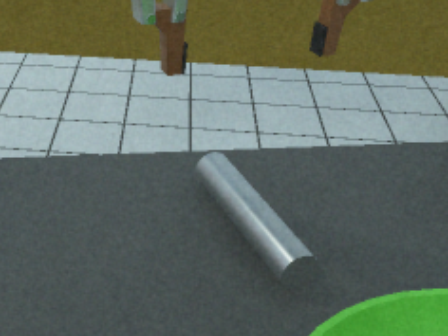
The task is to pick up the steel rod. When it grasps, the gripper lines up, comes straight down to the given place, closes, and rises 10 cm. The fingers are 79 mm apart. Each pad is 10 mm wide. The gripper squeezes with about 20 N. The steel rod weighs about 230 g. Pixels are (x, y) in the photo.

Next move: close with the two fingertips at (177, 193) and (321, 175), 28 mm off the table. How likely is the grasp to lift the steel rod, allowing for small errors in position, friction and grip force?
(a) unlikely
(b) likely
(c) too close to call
a
